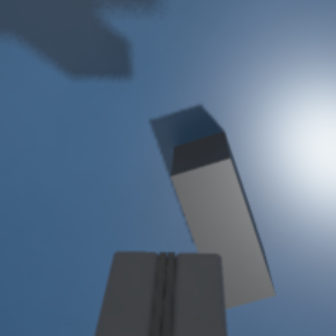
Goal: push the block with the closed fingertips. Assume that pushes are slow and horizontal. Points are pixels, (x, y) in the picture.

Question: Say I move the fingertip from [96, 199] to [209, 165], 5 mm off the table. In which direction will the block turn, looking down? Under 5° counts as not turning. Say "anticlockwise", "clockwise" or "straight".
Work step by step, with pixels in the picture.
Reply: In the picture, it goes mostly right.
The center of mass is at [222, 217]. Projected to the push's height, it's at [220, 205].
The push's line passes above the center of mass.
Pushing right, above the center of mass, turns it clockwise.
Answer: clockwise
